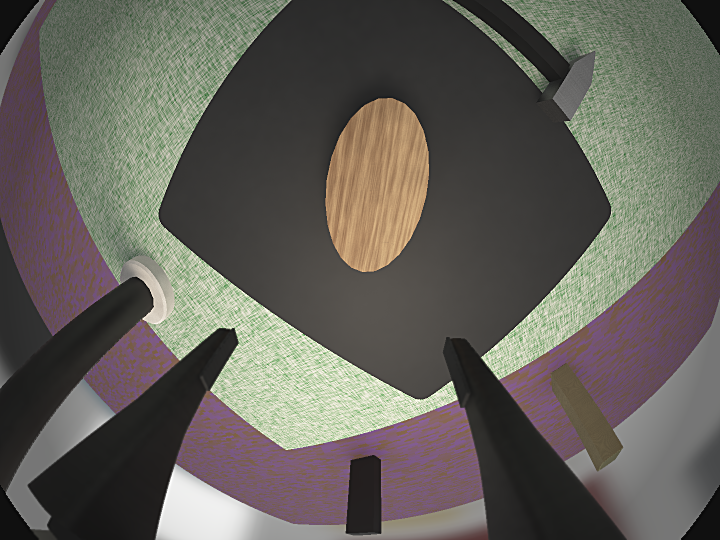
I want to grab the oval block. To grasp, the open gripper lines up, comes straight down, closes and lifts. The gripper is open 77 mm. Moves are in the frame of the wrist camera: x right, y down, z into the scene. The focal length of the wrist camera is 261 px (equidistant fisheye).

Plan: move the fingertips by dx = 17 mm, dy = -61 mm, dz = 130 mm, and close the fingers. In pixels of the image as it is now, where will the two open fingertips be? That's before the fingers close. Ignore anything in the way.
[325, 227] and [415, 229]

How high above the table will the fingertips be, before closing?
7 mm

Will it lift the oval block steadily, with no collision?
Yes.

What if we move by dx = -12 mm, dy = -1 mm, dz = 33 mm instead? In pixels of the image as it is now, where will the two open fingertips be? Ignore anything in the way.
[244, 316] and [398, 324]

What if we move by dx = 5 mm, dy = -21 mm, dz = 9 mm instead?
[254, 279] and [449, 284]

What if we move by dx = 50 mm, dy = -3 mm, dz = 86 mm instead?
[365, 302] and [472, 303]

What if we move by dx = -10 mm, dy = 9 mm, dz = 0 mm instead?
[218, 354] and [417, 368]
